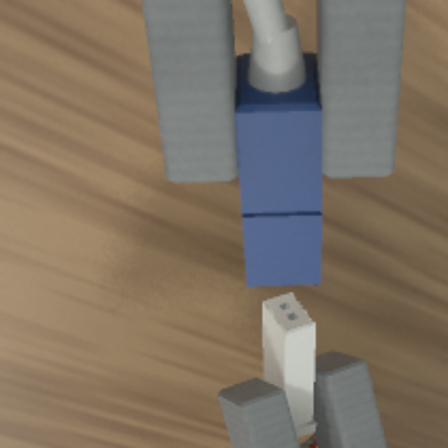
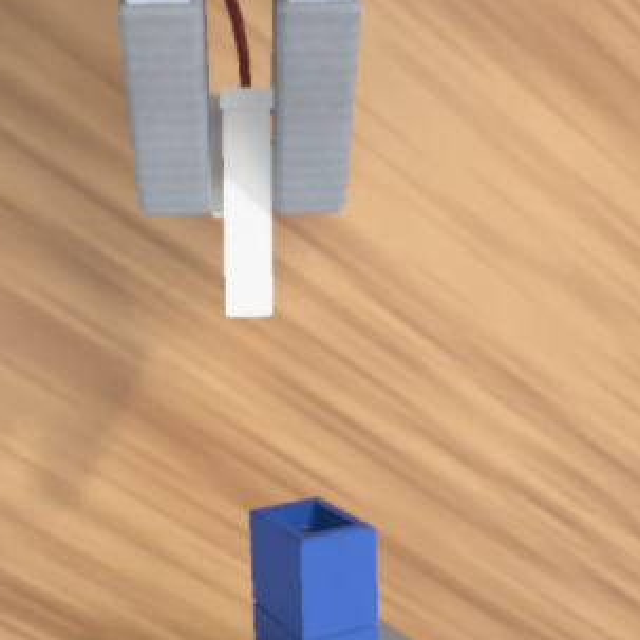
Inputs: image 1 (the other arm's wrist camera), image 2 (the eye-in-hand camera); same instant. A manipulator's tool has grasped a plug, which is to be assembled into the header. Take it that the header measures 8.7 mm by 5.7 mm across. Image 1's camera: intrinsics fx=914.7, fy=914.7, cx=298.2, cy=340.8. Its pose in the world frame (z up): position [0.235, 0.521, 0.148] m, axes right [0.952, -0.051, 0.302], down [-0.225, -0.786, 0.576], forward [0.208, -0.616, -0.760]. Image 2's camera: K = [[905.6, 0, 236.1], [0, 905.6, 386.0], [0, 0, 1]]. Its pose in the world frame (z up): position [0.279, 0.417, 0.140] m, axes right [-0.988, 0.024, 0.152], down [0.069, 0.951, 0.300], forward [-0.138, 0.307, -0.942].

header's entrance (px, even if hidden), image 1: (283, 256)
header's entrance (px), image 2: (310, 516)
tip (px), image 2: (248, 312)

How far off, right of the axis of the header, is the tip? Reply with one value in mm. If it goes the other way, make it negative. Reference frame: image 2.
-5.9

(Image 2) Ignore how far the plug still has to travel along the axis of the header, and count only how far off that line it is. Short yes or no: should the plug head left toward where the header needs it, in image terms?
No
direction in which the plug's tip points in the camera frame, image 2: [0.02, 0.98, 0.19]
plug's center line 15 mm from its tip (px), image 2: (247, 176)
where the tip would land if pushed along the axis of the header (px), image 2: (255, 487)
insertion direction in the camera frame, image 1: [-0.01, -0.71, -0.70]
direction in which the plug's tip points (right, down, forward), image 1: [0.01, -0.72, -0.70]

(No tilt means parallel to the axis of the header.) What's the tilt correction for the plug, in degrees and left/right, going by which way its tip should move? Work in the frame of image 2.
2° right
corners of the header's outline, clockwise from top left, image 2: (267, 509), (313, 501), (355, 524), (306, 534)

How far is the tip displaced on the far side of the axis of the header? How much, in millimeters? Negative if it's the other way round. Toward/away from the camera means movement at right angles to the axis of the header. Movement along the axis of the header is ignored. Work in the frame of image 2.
10.6
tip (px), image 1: (288, 311)
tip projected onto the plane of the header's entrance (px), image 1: (285, 197)
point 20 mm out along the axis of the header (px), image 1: (286, 368)

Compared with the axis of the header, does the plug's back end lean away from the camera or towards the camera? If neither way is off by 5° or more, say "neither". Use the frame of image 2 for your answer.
neither

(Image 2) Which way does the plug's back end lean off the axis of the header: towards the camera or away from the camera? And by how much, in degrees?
0°

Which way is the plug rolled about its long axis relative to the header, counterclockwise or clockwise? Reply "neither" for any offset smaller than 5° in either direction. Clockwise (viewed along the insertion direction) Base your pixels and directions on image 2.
clockwise

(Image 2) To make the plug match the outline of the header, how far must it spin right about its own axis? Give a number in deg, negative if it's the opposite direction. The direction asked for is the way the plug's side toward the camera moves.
25
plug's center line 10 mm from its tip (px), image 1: (288, 359)
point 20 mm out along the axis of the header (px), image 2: (305, 328)

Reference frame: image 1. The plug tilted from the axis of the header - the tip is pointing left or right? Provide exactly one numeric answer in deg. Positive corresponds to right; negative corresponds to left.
1
